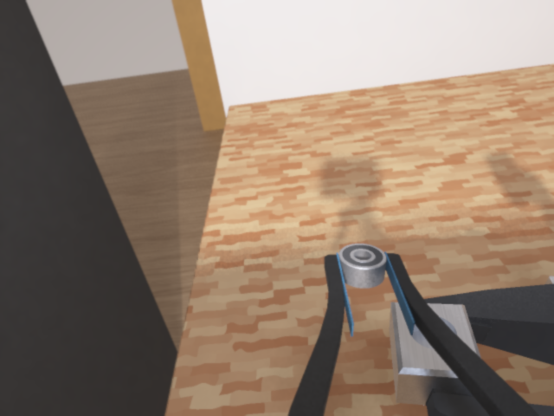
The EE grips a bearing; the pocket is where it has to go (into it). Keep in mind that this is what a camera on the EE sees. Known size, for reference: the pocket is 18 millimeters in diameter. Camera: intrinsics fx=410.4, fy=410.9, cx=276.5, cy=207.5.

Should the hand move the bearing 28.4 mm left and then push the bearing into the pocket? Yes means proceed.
No. That move goes the wrong way. Tilt the bearing's back end 3 degrees left and 6 degrees closer to the camera, pivoting on its leading end. Shift the bearing 28.4 mm right. Then guide it straight in.
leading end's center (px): x=361, y=274
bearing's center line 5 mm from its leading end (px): x=361, y=263
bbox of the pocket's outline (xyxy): [409, 314, 457, 349]
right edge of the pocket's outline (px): x=457, y=334
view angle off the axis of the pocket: 43 degrees
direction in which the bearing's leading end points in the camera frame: [0.02, 0.90, 0.44]
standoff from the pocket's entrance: 25.5 mm
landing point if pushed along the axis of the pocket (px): x=360, y=321
